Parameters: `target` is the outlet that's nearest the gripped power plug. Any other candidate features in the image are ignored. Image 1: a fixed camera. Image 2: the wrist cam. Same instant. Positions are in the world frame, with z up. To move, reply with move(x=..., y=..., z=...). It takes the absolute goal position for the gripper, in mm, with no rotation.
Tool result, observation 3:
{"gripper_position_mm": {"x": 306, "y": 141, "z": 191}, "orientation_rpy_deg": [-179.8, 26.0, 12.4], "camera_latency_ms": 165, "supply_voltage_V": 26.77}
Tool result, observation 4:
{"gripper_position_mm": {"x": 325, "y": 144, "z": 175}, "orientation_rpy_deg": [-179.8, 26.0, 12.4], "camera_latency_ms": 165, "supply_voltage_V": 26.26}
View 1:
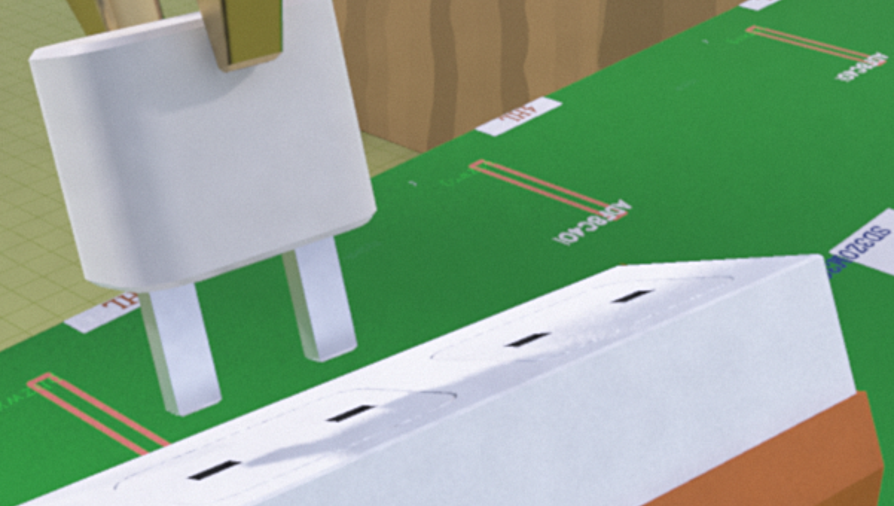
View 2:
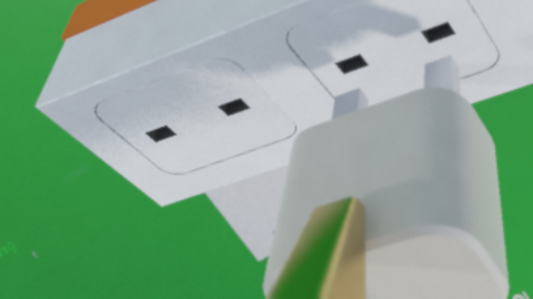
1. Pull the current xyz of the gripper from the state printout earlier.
{"x": 325, "y": 144, "z": 175}
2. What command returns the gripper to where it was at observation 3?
move(x=306, y=141, z=191)
